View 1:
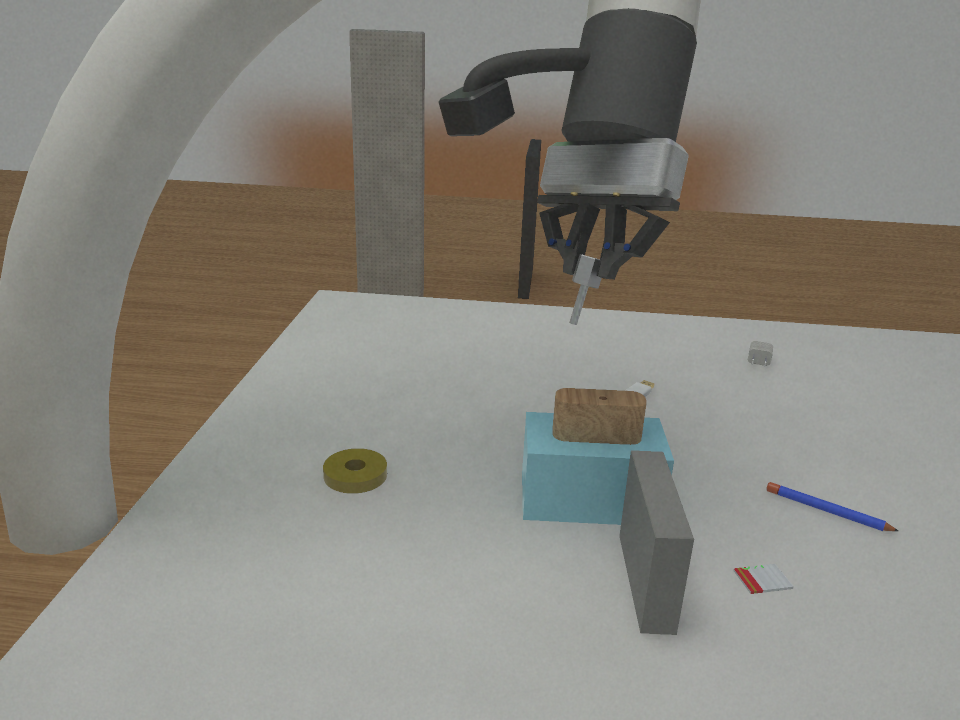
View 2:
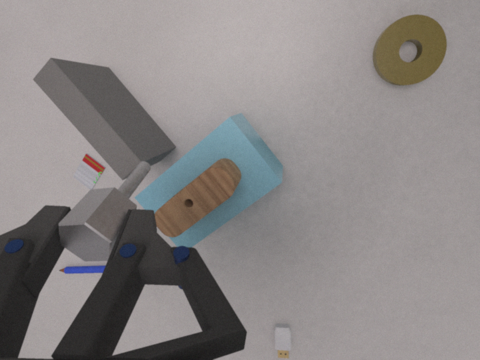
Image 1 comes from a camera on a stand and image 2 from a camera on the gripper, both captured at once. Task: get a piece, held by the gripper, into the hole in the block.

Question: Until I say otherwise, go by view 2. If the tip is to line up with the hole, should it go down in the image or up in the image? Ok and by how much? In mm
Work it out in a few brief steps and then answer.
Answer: Tip at (144, 166), hole at (188, 203)
Gap along the axis ≈ 69.4 mm
Pushed straight in, it lands at (192, 143)
Its miss has a component of 60.4 px up in the image
Scale that way ≈ 1.44 px/mm
Offset = 60.4 / 1.44 = 41.9 mm
Final answer: Down, 41.9 mm

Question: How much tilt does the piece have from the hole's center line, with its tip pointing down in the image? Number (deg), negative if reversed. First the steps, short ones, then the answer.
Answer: Tip at (144, 166)
30 mm back along its center line: (109, 211)
If it were straight, that would be at (105, 185)
The difference has a component of 27.5 px down in the image
At about 2.74 px/mm, that's 27.5 / 2.74 = 10.0 mm
Its back end leans asin(10.0 / 30) = 19° that way, so its tip points up in the image
Final answer: -19
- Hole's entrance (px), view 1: (603, 397)
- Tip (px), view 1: (573, 323)
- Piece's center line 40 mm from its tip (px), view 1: (590, 266)
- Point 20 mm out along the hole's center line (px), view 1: (606, 373)
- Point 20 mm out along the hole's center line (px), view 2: (178, 214)
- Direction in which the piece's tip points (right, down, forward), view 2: [0.16, -0.57, 0.81]
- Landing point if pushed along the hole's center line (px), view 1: (564, 414)

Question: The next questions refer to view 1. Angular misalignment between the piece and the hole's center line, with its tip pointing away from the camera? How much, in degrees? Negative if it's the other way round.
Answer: -16
